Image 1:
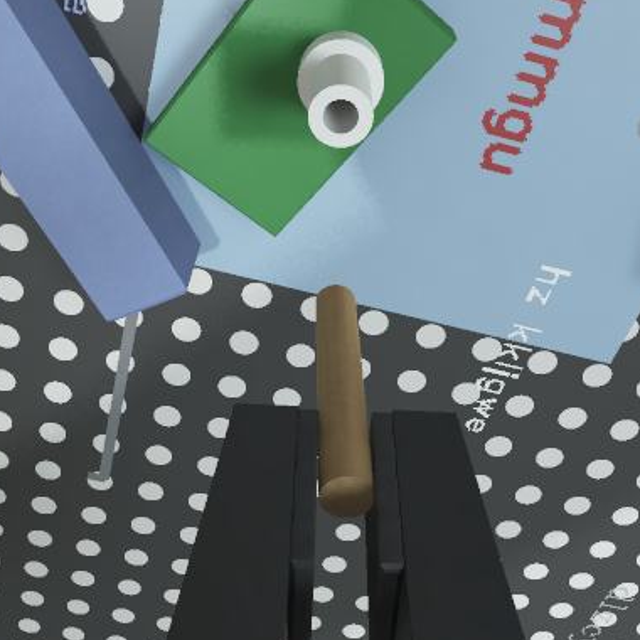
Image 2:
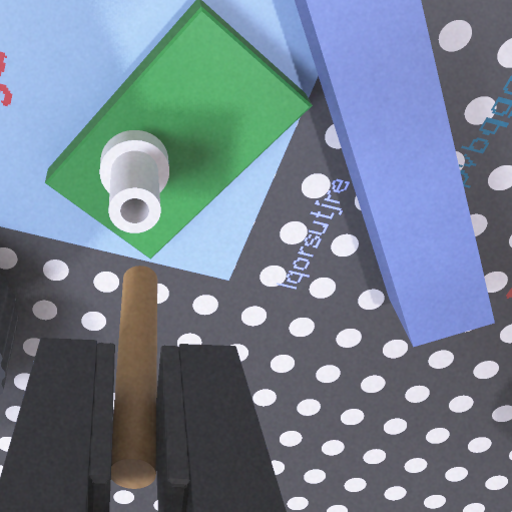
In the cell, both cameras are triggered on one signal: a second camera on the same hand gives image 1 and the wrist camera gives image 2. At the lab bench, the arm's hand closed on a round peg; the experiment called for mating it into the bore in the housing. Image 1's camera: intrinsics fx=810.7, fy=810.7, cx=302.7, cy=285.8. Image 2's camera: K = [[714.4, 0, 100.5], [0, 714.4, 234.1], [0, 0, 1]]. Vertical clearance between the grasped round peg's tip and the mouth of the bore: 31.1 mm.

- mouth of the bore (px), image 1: (340, 116)
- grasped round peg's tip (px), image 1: (335, 302)
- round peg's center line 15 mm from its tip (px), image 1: (340, 390)
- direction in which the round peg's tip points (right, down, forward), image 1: [0.00, -0.49, 0.87]
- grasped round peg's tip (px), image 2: (140, 279)
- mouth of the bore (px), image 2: (134, 210)
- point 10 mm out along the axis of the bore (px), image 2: (134, 244)
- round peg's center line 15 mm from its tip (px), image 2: (136, 369)
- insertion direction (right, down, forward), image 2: [0.04, -0.53, 0.85]
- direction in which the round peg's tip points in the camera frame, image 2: [0.07, -0.56, 0.83]
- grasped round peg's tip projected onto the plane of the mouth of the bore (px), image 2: (138, 164)
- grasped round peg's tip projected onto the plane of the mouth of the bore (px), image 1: (336, 176)

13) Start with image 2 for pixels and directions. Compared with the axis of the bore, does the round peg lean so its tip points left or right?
right

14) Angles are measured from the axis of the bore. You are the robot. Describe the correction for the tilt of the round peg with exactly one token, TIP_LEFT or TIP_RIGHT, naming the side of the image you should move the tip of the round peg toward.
TIP_LEFT

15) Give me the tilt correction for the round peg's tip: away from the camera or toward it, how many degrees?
Away from the camera, 2°

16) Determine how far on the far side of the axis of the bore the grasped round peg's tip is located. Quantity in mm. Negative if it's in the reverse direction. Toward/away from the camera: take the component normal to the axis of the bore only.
-8.5

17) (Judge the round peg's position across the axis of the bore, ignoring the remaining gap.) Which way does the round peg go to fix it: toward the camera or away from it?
Away from the camera, 8.5 mm.

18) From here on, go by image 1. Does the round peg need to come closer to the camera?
Yes.

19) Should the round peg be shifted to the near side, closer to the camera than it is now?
Yes
